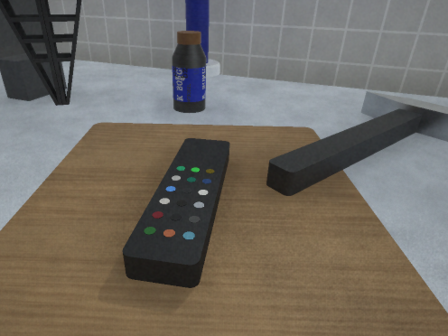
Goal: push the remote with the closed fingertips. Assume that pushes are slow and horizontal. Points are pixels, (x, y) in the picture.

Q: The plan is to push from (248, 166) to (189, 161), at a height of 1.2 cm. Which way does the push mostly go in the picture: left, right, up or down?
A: left

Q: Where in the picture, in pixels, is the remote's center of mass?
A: (190, 192)

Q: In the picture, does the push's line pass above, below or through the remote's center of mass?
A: Above it

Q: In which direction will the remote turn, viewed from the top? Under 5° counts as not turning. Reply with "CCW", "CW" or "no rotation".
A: CCW
